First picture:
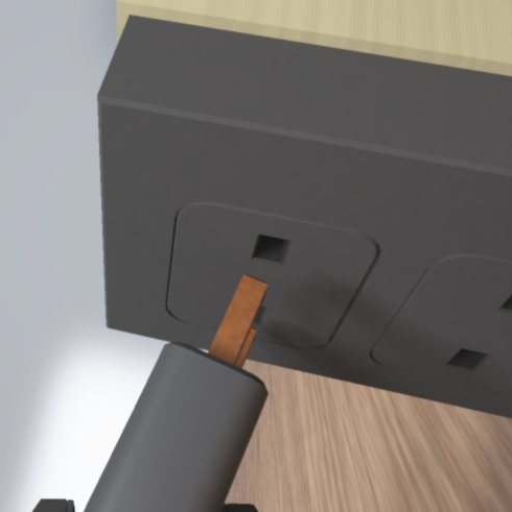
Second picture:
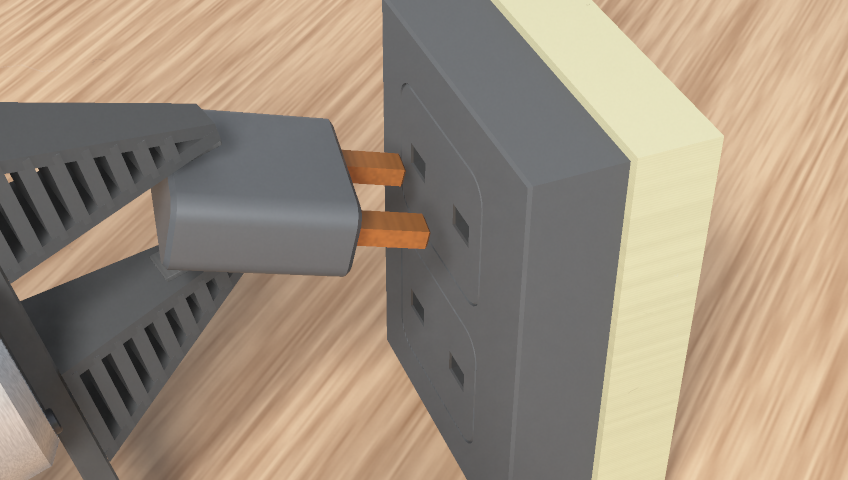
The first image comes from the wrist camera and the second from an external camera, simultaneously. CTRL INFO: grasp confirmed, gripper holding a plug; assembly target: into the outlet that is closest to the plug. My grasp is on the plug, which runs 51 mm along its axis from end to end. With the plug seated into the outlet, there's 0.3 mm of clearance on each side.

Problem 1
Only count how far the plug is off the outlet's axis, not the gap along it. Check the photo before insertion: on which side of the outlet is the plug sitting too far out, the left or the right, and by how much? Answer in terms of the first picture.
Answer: The left, 1.0 mm
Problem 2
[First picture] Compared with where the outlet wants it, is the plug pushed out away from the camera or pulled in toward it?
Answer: Pulled in
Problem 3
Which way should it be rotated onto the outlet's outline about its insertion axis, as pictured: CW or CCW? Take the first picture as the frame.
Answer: CW
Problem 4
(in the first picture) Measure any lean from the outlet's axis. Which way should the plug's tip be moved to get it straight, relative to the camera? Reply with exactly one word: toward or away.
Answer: away
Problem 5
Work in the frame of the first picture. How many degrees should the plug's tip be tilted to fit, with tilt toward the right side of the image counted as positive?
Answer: -14°
